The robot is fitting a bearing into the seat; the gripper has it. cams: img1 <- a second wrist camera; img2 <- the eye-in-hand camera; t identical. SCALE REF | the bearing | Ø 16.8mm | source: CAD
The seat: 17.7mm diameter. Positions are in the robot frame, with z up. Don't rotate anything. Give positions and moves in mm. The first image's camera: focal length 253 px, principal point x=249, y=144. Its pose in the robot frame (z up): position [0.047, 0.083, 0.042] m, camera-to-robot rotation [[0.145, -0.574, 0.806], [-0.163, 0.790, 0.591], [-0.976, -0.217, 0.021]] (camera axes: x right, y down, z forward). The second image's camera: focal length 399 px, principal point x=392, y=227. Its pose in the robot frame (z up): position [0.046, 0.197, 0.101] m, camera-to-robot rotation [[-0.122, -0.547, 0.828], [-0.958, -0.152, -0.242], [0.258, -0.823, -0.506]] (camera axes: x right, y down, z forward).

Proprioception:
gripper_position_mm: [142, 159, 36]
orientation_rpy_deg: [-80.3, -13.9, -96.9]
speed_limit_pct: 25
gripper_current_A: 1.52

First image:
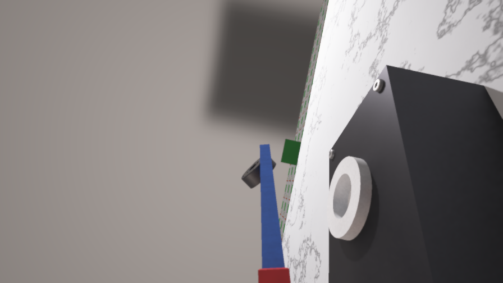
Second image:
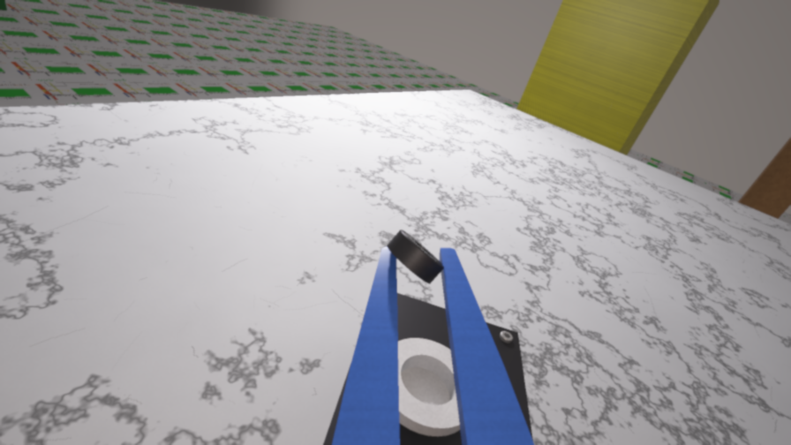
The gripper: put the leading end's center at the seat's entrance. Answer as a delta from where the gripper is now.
[-15, -13, -30]

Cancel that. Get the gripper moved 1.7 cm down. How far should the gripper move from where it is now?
[0, 0, -17]
